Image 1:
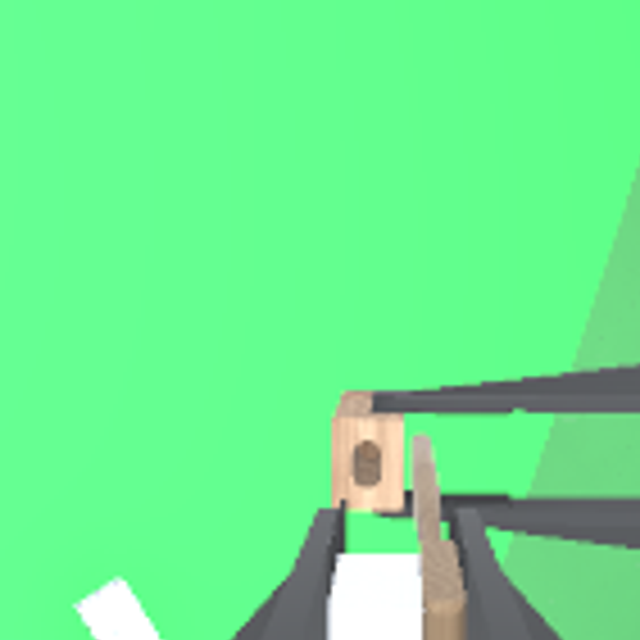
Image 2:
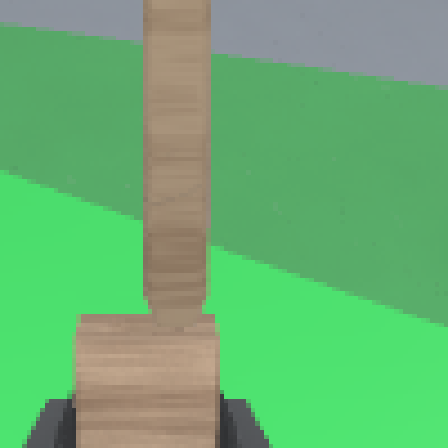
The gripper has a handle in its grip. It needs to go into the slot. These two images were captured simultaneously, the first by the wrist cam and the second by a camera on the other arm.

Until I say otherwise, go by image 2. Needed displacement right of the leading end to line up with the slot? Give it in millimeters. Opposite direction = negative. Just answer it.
-4
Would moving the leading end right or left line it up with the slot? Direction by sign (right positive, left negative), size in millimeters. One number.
-4
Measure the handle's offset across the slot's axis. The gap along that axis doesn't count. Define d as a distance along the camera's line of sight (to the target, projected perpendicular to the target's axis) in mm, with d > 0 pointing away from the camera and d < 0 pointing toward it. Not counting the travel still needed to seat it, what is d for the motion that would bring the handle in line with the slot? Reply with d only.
10
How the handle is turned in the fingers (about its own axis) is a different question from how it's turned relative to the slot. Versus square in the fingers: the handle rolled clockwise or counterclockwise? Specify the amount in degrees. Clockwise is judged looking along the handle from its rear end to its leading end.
0°
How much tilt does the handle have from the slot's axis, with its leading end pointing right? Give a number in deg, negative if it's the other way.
0
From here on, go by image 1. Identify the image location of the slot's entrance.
[366, 464]
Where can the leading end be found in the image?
[420, 450]
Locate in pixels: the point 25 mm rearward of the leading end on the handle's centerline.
[423, 473]
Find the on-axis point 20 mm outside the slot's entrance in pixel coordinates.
[364, 484]
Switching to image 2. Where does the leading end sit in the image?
[175, 325]
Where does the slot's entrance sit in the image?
[146, 326]
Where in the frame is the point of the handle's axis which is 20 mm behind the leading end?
[176, 162]
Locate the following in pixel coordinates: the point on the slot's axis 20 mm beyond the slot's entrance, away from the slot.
[146, 175]
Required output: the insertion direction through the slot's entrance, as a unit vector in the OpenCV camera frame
[0.00, 0.99, 0.11]
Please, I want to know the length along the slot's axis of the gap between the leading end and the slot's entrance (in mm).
3 mm
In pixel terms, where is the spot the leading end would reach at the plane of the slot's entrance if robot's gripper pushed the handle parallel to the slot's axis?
[175, 349]
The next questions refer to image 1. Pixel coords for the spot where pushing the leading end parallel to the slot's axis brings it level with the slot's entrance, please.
[420, 447]
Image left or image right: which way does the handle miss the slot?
Image right
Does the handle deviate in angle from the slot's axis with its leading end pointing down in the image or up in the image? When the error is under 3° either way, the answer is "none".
none
